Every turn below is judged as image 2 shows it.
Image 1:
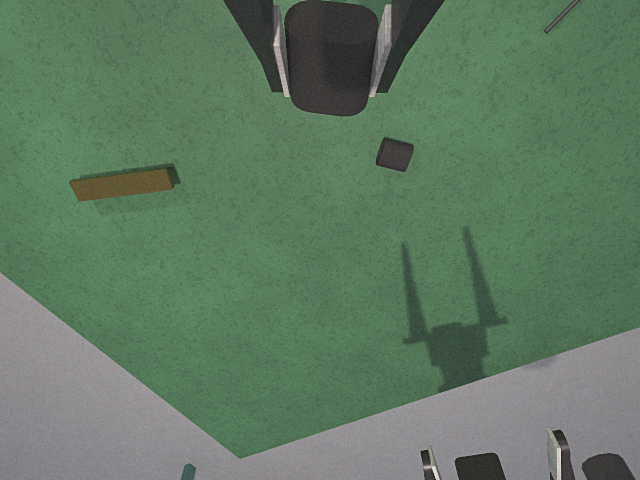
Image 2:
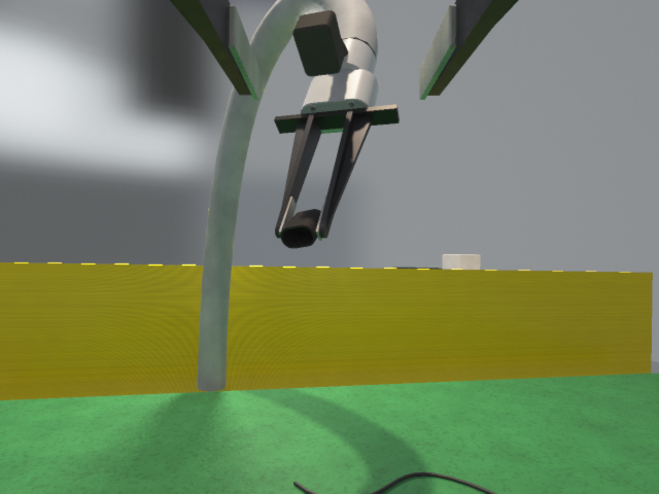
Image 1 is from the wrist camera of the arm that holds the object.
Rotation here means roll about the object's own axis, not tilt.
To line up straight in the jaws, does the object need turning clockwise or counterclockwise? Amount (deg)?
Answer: 10° clockwise
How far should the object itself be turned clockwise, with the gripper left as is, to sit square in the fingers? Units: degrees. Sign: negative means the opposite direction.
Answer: +10
